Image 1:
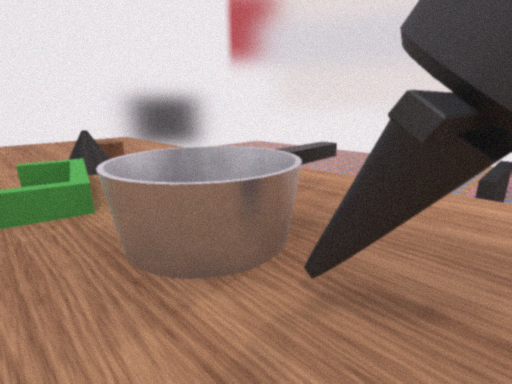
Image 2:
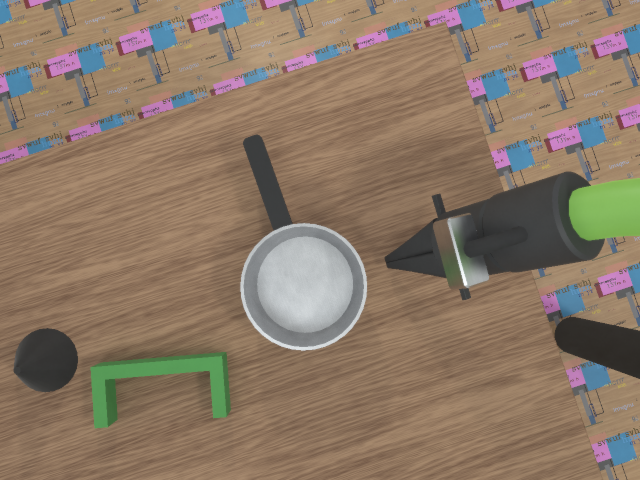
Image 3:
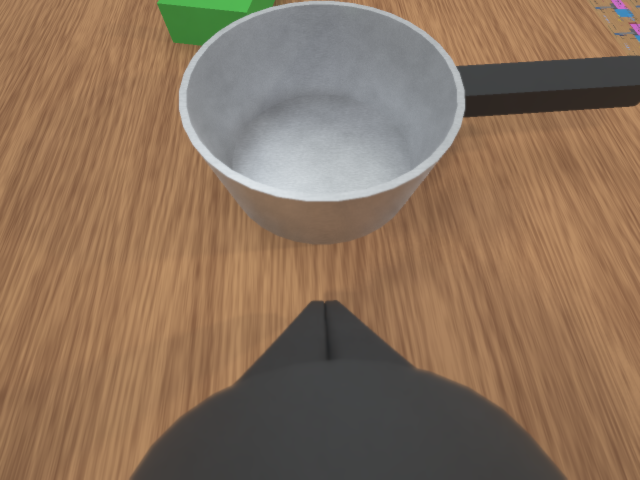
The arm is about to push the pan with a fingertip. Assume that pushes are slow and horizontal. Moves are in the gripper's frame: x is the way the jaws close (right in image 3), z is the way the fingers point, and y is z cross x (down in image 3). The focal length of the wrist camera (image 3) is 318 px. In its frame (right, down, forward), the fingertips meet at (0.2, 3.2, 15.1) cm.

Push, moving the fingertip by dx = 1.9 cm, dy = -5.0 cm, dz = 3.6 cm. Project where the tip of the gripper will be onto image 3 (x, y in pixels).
(355, 196)

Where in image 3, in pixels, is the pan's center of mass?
(333, 135)

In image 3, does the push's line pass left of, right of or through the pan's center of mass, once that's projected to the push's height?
Right of it

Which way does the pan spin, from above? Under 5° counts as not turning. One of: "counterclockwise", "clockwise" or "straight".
counterclockwise

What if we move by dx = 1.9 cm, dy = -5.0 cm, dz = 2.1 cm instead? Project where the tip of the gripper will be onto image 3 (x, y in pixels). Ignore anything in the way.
(358, 197)

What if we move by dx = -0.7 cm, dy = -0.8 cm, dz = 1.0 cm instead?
(310, 283)

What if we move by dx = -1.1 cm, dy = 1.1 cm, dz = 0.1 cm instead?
(302, 328)
